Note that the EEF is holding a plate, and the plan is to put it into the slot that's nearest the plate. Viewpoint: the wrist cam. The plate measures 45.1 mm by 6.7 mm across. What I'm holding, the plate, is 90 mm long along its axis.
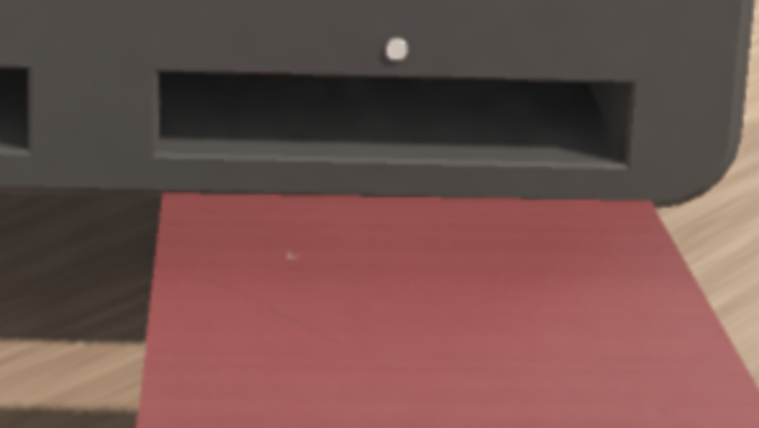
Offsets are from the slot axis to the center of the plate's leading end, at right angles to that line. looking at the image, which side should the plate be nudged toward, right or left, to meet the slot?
right
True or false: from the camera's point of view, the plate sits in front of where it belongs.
False
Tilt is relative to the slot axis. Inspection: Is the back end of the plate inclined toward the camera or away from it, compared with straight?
The back end is inclined 6° toward the camera.
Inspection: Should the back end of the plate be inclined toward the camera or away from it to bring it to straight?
The back end should be inclined 6° away from the camera.
